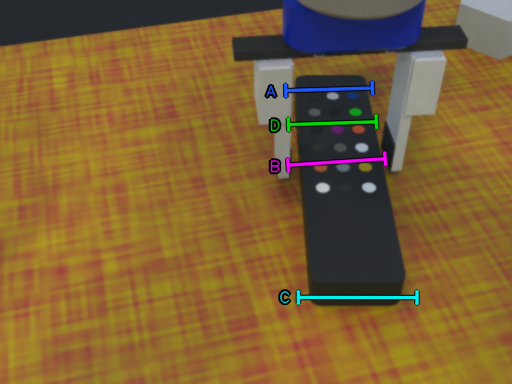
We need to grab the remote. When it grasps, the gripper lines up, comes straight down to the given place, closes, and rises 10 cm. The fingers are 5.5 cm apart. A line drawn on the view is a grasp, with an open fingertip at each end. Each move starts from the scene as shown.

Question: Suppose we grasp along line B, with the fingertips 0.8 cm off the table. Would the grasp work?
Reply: Yes.

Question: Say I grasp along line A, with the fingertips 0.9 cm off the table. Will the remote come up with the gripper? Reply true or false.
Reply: true
